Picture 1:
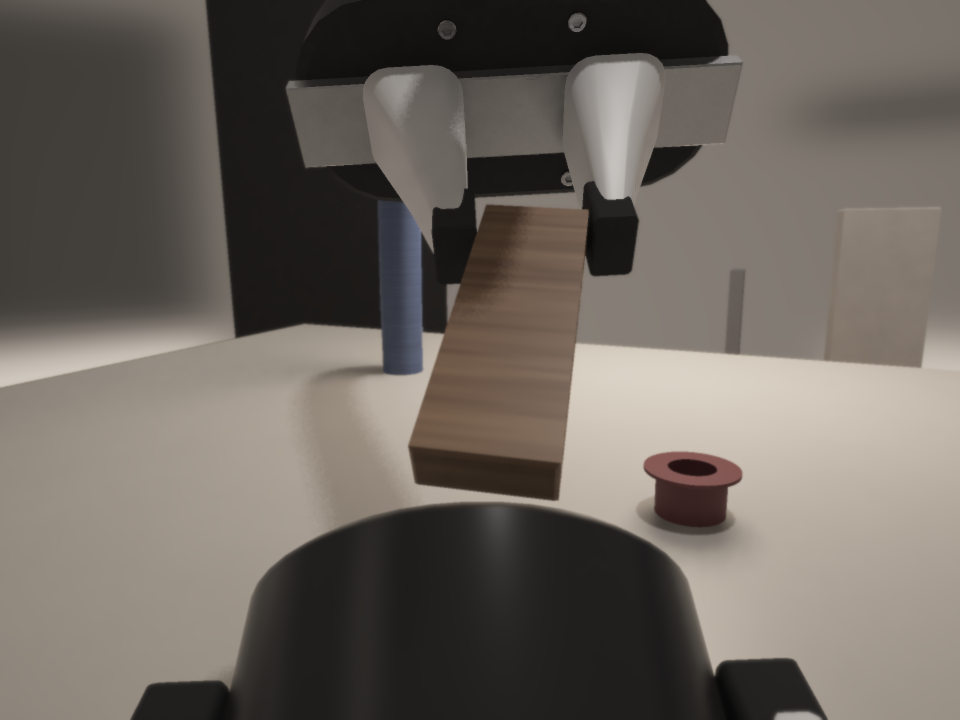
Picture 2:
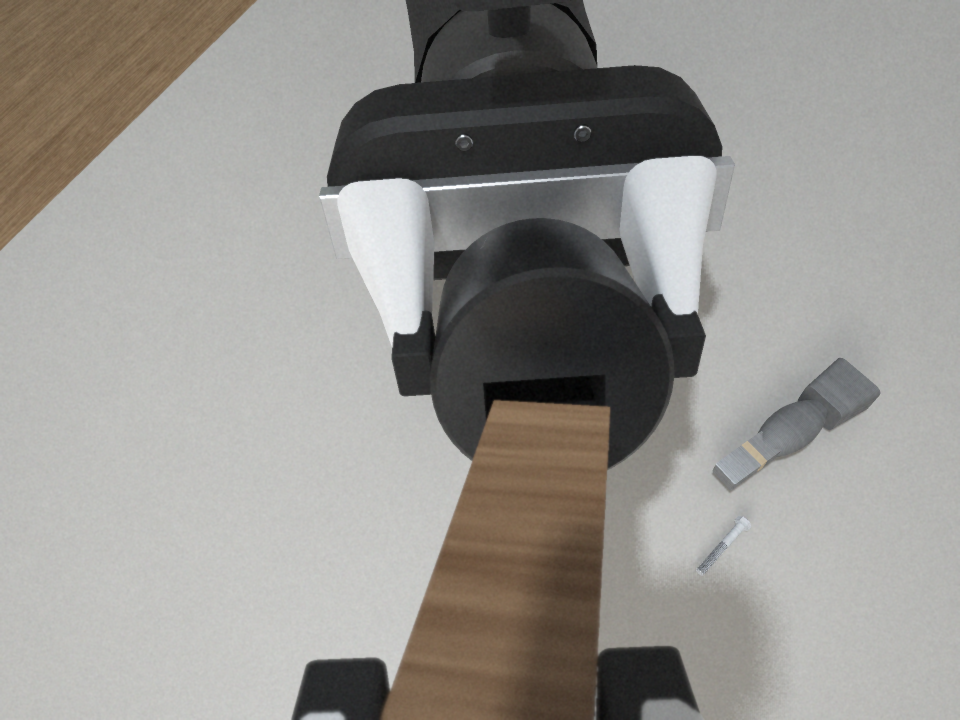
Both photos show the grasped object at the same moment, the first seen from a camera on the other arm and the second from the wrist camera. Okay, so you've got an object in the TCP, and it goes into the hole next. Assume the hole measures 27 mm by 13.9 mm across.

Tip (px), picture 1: (483, 477)
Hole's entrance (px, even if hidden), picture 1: (487, 631)
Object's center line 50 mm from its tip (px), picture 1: (526, 274)
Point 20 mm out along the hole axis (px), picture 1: (482, 503)
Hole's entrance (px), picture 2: (545, 406)
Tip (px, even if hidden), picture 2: (551, 421)
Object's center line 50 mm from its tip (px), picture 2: (511, 626)
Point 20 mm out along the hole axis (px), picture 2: (554, 455)
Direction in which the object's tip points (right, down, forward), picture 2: [0.20, -0.45, 0.87]
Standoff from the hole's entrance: 19.4 mm
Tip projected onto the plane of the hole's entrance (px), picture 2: (542, 376)
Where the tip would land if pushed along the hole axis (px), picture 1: (489, 605)
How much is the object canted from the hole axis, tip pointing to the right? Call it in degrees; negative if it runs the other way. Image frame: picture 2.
12
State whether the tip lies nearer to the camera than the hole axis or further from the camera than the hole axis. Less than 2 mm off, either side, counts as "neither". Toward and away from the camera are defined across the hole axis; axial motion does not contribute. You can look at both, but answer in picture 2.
Nearer
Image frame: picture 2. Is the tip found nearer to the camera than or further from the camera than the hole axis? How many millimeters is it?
Nearer, 7.5 mm
